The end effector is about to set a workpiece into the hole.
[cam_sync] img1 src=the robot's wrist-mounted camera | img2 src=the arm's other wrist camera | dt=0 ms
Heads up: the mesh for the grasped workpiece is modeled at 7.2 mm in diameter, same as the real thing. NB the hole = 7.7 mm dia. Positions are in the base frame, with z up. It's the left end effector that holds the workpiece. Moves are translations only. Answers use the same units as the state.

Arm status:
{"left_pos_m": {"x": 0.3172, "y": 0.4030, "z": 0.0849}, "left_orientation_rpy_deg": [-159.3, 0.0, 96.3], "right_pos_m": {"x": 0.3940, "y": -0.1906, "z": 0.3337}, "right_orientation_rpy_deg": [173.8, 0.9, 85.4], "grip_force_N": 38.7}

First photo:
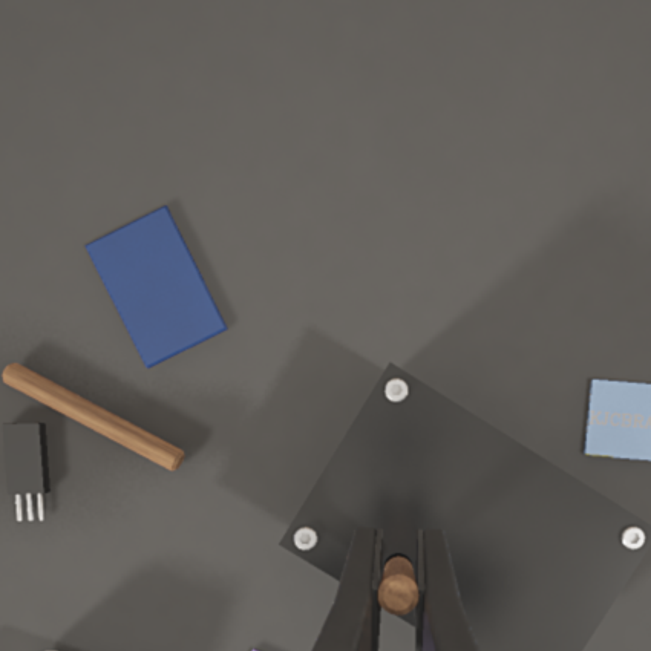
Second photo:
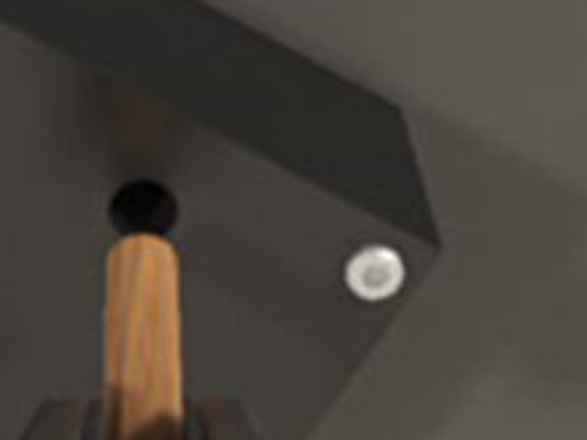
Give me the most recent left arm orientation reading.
[-159.3, 0.0, 96.3]

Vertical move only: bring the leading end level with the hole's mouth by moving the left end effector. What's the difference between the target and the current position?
{"x": 0.0000, "y": 0.0000, "z": -0.0100}

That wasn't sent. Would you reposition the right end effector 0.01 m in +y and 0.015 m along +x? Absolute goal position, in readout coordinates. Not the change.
{"x": 0.4090, "y": -0.1806, "z": 0.3337}
